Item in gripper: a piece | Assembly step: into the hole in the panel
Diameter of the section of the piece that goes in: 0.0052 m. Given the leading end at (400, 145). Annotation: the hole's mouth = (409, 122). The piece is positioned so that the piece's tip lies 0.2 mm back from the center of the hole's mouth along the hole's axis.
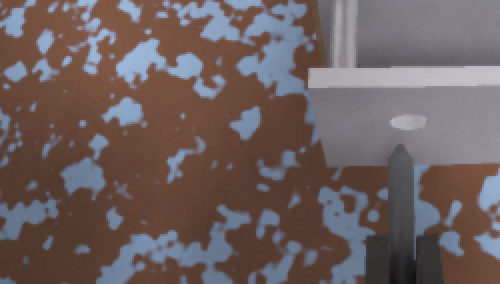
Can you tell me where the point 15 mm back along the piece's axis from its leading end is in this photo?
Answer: (401, 215)
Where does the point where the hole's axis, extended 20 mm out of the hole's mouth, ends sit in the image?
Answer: (413, 225)
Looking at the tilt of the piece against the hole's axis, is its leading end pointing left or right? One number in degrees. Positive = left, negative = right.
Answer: -1
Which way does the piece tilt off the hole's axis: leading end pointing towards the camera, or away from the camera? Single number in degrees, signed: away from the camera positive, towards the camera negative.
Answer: 0
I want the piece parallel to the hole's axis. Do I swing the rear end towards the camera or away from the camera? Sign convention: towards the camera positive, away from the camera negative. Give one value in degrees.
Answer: 0
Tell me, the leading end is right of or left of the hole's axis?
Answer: left
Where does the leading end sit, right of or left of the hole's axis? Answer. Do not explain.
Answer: left
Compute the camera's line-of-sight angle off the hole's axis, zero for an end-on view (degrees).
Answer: 67
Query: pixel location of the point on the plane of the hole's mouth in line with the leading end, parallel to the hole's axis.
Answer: (400, 144)
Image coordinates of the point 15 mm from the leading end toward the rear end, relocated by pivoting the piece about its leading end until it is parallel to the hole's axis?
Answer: (402, 215)
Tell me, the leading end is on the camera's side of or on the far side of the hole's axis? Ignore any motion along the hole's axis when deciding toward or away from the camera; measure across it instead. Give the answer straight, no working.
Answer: far side
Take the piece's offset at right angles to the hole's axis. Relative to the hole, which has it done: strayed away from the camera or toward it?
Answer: away
